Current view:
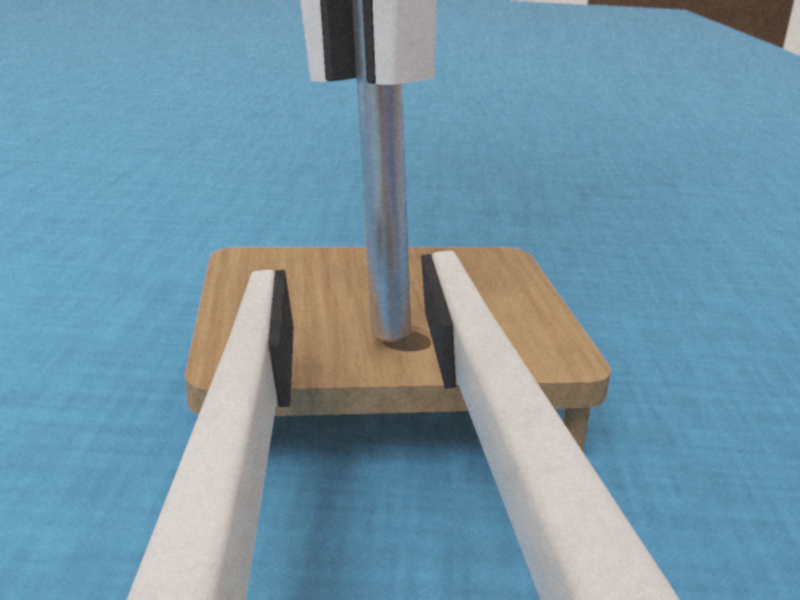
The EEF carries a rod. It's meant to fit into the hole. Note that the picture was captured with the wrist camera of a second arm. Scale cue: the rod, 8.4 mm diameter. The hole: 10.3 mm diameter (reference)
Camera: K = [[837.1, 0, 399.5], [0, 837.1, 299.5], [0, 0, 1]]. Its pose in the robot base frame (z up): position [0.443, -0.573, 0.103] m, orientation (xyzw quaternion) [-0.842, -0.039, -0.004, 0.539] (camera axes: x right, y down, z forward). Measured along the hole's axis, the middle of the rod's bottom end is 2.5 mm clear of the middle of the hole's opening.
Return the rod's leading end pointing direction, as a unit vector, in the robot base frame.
[0.09, -0.08, -0.99]

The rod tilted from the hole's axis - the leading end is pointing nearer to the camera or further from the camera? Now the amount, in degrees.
Nearer, 5 deg

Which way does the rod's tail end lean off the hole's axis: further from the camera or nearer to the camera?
Further

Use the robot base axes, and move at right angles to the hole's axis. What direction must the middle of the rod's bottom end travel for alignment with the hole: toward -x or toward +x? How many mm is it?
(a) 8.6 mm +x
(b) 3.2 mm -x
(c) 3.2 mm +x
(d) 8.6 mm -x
c

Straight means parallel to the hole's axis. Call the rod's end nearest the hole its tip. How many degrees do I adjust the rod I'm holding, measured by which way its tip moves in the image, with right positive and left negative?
-5°

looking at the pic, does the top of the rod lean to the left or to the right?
left

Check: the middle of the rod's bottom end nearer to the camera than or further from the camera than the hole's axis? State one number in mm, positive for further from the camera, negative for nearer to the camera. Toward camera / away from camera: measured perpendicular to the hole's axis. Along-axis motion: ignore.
-3.8

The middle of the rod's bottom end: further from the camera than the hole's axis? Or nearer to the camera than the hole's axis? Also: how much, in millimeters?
Nearer, 3.8 mm

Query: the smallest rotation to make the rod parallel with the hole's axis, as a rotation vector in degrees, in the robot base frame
[4, 5, 0]

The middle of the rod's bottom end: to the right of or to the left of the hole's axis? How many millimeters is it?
Left, 3.3 mm
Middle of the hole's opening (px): [407, 337]
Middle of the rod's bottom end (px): [391, 334]
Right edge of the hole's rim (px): [431, 339]
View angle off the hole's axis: 63 deg
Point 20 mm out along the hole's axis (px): [412, 249]
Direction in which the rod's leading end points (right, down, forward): [0.04, 0.94, 0.34]
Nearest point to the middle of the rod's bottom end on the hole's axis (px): [407, 327]
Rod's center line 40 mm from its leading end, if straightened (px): [400, 143]
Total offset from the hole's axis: 5.1 mm
